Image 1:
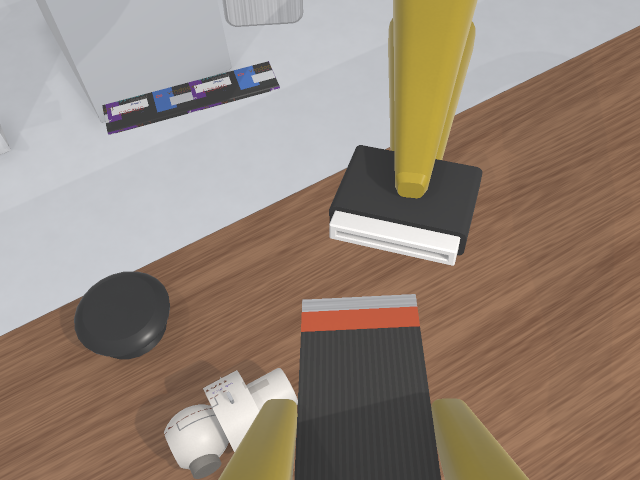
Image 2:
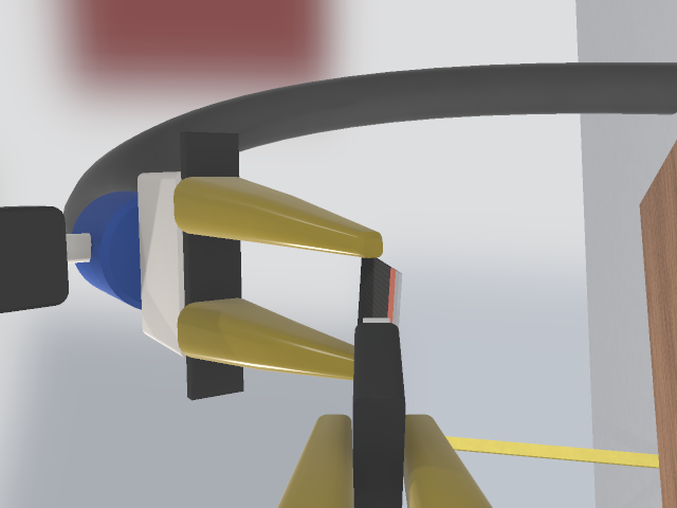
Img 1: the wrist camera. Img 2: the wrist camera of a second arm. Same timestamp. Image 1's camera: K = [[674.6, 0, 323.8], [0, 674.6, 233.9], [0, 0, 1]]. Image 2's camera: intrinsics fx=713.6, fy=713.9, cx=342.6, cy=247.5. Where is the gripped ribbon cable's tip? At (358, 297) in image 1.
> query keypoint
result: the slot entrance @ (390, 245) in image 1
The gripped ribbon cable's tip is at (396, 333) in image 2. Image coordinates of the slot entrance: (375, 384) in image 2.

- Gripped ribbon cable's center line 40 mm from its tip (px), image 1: (365, 448)
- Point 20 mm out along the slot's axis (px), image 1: (368, 310)
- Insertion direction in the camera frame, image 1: [0.31, -0.71, 0.63]
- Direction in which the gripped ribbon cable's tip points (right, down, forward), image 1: [0.01, -0.64, 0.77]
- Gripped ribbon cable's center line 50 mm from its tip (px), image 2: (362, 296)
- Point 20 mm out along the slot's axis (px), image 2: (374, 335)
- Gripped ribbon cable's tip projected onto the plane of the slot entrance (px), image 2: (399, 368)
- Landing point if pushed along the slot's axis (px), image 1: (373, 254)
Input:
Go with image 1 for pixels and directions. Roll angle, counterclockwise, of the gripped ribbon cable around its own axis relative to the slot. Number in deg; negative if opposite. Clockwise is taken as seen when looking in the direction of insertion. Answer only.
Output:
4
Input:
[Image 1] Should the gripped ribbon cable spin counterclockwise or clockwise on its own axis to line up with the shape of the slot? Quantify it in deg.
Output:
Clockwise, 4°
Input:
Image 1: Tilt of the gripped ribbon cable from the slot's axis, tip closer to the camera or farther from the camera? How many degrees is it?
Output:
Farther, 12°
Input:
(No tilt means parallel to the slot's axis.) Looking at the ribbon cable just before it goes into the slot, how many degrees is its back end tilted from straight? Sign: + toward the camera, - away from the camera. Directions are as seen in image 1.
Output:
+12°
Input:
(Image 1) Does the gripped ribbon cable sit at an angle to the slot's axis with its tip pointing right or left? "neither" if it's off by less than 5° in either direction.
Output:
Left
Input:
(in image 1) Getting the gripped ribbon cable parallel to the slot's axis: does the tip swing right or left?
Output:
Right
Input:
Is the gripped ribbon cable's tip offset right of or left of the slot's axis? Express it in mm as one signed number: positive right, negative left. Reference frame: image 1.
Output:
-3.1
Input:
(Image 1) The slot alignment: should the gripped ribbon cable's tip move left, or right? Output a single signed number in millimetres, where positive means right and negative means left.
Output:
3.1
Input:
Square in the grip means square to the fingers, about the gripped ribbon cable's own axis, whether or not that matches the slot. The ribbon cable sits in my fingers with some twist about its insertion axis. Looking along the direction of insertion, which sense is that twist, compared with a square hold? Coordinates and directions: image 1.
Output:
Counterclockwise
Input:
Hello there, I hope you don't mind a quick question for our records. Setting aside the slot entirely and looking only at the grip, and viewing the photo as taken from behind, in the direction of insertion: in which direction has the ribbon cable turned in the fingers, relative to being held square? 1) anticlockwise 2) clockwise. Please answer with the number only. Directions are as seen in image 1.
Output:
1
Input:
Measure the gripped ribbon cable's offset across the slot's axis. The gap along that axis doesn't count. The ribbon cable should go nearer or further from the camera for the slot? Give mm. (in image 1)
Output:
Nearer, 5.5 mm.
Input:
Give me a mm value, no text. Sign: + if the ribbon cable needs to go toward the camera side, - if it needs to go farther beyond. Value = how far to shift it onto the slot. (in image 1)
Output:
5.5
